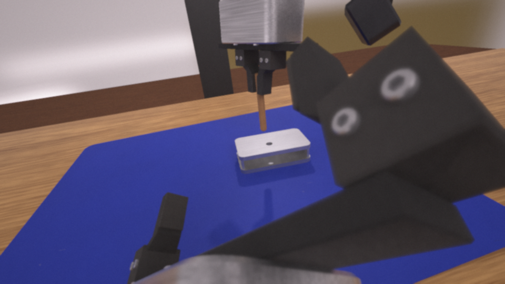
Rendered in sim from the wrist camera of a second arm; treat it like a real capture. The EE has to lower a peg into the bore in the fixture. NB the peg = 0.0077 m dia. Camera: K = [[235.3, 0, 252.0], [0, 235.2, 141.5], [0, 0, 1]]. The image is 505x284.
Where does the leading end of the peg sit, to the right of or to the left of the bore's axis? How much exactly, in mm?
left, 5.2 mm
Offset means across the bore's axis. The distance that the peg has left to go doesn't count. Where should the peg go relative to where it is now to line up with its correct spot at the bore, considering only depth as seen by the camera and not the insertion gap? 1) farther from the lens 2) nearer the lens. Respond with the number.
1
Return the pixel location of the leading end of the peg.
x=263, y=131
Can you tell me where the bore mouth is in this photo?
x=269, y=143
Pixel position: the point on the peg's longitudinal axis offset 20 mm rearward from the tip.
x=262, y=115
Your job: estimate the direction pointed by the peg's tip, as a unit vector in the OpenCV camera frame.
[0.11, 0.88, 0.46]
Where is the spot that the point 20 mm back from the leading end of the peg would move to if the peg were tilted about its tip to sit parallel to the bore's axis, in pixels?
x=262, y=115
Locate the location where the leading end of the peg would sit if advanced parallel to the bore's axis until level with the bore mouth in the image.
x=265, y=147
